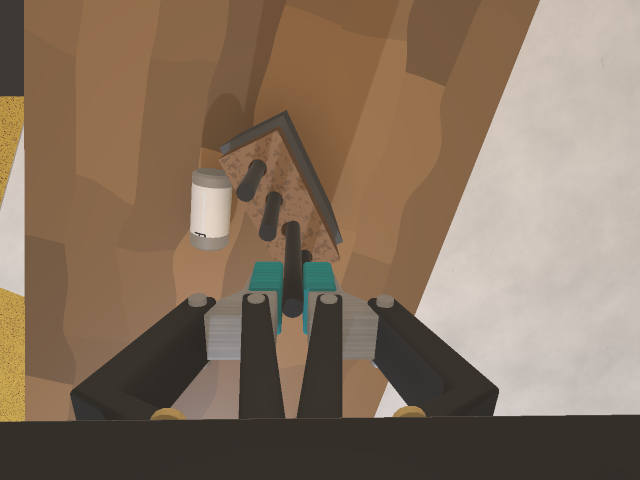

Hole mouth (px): (289, 229)
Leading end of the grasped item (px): (293, 227)
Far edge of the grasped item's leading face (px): (293, 233)
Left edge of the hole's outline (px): (281, 229)
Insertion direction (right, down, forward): [-0.05, -0.35, 0.93]
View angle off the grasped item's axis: 19 degrees
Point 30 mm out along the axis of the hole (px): (288, 252)
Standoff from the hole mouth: 8.8 mm
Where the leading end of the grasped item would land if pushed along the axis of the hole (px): (293, 221)
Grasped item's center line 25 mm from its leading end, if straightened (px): (293, 246)
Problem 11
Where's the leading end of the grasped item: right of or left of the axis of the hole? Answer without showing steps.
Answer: Right
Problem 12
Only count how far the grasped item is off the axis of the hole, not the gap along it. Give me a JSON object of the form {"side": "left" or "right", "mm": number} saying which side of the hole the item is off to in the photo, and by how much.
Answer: {"side": "right", "mm": 1.7}
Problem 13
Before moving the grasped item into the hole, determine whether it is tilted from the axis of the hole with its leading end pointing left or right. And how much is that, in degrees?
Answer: 0 degrees
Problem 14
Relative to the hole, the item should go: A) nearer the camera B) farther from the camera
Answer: B
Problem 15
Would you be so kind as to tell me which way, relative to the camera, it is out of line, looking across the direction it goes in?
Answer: Toward the camera
